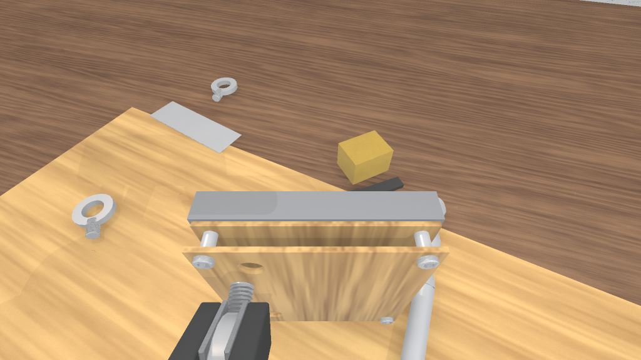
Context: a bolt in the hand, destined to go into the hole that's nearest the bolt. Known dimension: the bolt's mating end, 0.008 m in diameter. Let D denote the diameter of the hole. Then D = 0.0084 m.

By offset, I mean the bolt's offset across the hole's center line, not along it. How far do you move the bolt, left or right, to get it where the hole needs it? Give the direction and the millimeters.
2 mm right

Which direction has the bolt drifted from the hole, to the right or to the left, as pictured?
It has drifted to the left.

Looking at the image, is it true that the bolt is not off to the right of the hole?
Yes
